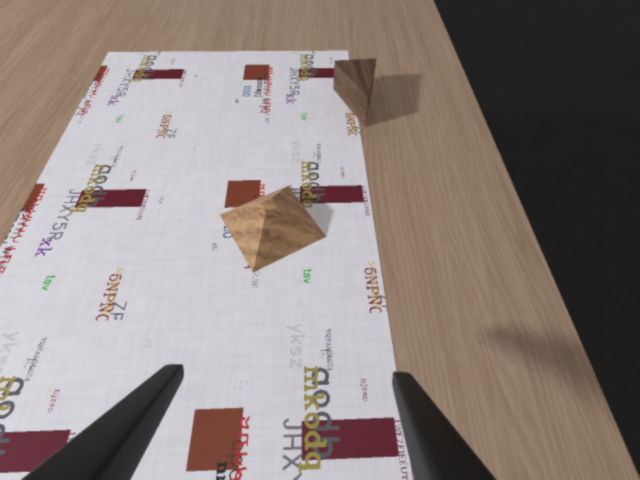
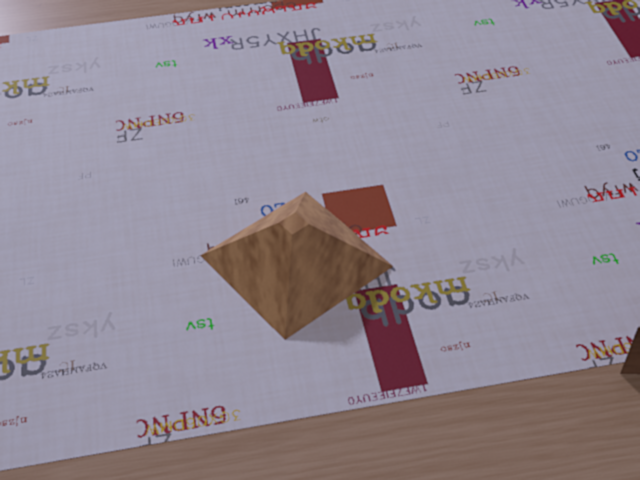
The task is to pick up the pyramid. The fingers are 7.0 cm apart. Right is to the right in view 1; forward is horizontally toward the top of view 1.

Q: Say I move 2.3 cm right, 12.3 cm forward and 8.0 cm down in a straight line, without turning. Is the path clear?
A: No
